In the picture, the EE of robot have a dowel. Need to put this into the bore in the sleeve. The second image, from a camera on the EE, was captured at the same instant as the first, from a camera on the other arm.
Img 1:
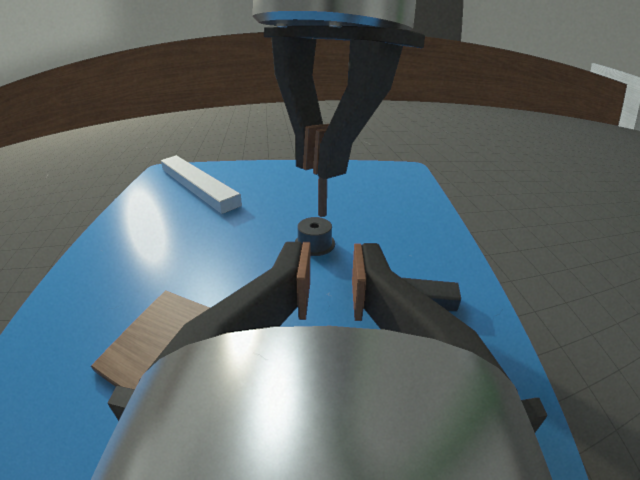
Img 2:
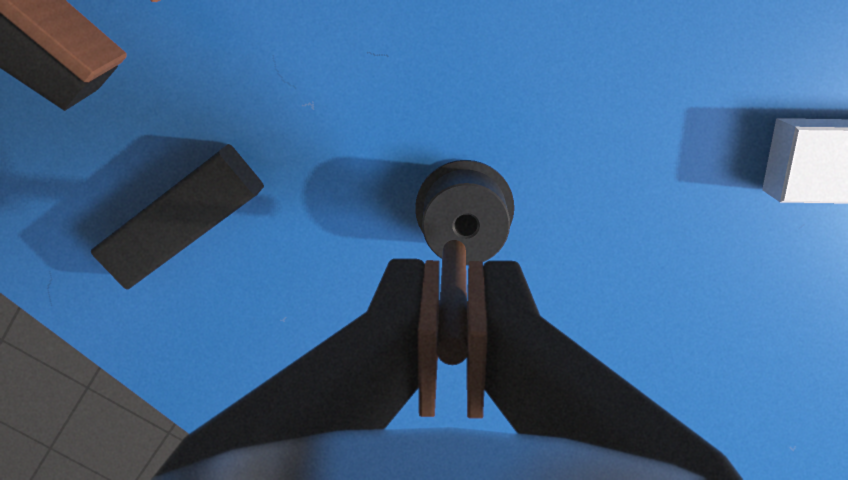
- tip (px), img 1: (322, 214)
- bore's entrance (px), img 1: (314, 225)
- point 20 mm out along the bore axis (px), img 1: (314, 193)
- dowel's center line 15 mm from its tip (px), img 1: (322, 190)
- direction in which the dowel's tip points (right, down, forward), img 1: [-0.01, 0.83, 0.55]
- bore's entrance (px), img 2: (466, 225)
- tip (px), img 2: (454, 250)
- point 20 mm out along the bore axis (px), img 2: (468, 260)
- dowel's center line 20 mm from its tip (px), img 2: (453, 289)
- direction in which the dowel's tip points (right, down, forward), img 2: [0.05, -0.36, 0.93]
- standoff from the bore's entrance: 7 mm
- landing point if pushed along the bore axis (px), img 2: (453, 239)
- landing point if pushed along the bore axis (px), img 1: (322, 225)
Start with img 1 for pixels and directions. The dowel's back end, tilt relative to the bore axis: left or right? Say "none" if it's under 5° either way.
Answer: none
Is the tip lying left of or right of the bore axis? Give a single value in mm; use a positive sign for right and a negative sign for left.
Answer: 4
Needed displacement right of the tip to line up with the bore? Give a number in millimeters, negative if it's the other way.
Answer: -4
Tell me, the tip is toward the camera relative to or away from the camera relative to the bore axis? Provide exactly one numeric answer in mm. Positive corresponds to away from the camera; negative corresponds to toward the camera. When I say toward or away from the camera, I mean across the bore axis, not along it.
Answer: 0
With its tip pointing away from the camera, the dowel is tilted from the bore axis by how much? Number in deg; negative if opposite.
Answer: 1
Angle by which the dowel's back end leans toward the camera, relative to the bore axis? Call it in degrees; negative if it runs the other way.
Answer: 1
